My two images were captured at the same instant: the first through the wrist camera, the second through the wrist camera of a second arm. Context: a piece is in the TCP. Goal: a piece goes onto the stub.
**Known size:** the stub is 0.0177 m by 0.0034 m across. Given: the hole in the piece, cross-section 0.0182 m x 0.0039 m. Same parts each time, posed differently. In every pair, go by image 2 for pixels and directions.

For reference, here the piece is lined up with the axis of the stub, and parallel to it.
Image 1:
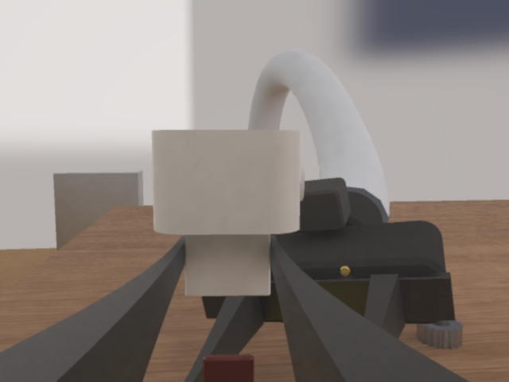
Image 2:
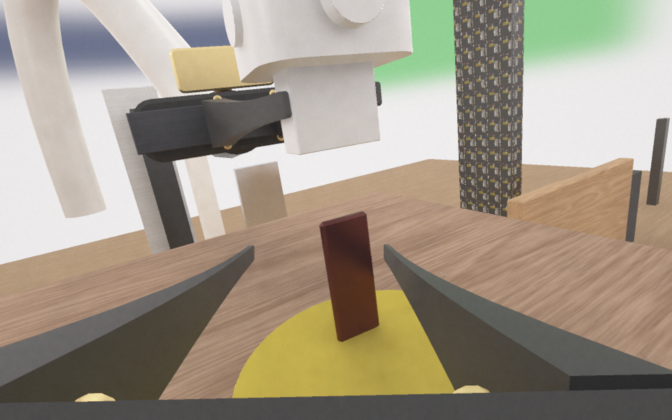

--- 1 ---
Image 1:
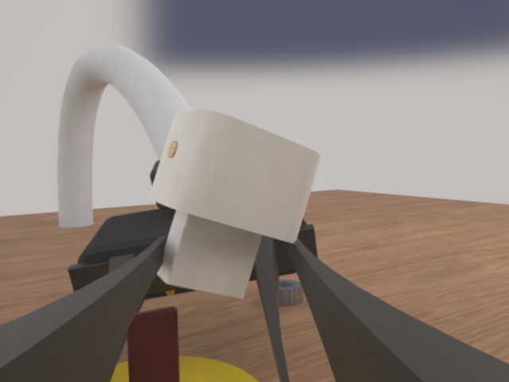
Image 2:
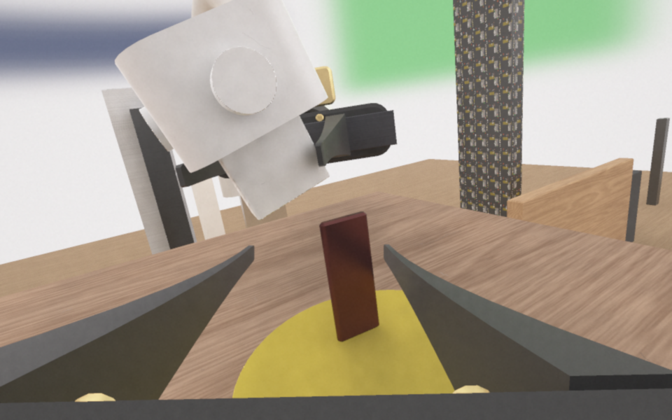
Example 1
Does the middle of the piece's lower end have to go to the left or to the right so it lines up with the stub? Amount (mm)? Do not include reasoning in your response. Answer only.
right, 16.4 mm
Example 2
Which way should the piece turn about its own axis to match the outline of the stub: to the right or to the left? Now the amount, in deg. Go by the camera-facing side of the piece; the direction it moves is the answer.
right, 1.1 degrees
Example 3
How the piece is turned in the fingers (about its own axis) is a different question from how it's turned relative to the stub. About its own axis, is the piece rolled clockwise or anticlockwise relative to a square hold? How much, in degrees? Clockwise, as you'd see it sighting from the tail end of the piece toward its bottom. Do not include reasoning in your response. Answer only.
anticlockwise, 25.4 degrees
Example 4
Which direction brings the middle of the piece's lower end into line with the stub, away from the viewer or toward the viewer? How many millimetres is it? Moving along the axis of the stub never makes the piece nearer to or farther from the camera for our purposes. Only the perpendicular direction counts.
toward, 5.4 mm
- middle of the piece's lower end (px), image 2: [290, 195]
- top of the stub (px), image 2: [343, 217]

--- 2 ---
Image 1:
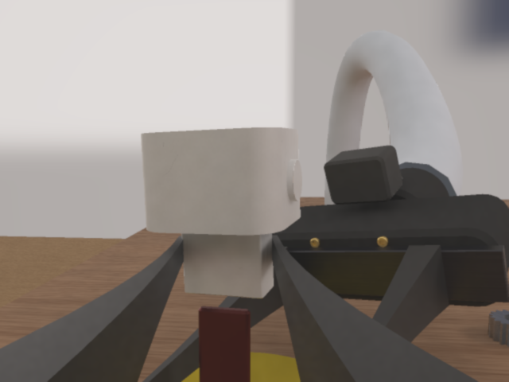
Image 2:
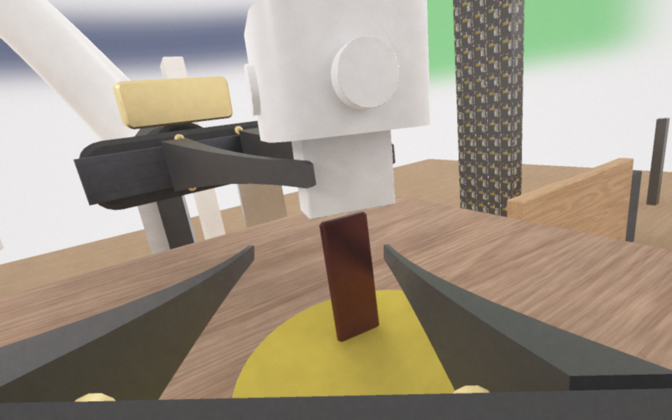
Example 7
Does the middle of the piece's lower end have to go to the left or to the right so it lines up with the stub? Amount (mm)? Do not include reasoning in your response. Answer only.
left, 1.8 mm
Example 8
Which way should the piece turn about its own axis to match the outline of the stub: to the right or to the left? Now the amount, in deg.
right, 7.4 degrees
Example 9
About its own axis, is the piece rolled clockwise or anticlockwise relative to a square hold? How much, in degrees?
clockwise, 20.0 degrees
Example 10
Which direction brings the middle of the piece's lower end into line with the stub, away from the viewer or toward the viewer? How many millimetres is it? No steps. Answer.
away, 5.2 mm
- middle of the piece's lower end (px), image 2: [347, 207]
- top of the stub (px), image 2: [343, 217]
